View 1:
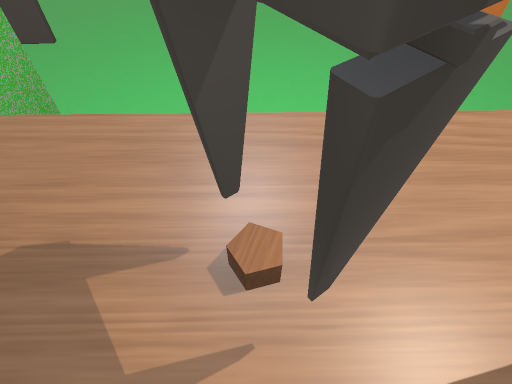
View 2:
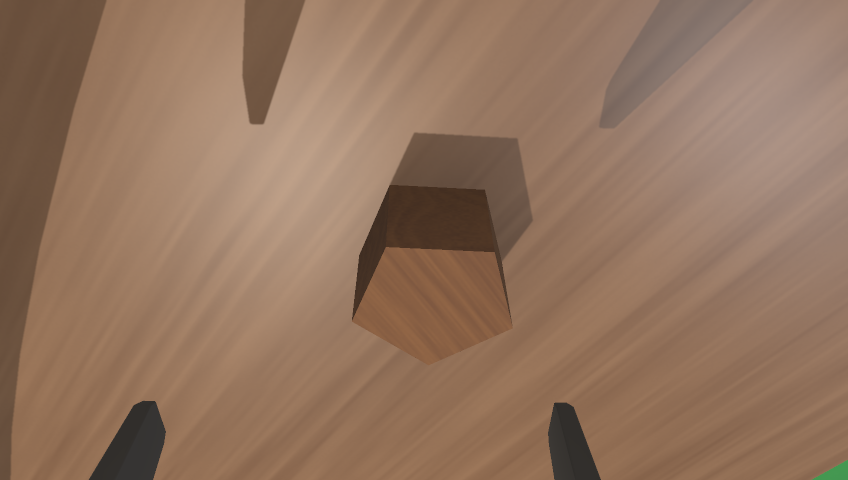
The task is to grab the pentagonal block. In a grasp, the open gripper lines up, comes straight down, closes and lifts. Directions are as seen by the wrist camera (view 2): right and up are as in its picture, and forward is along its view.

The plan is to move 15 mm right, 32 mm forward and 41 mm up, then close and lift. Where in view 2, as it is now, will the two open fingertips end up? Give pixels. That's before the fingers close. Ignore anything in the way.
(276, 204) and (586, 207)

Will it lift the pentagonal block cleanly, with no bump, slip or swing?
No.

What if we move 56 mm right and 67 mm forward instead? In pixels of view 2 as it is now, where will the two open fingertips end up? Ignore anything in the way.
(448, 355) and (700, 356)

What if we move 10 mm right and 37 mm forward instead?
(264, 376) and (564, 378)

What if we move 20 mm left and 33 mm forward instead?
(131, 380) and (441, 381)

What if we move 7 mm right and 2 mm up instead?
(197, 407) and (586, 408)

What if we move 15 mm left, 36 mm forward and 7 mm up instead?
(159, 346) and (461, 347)

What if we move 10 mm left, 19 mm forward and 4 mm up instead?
(151, 373) and (490, 374)
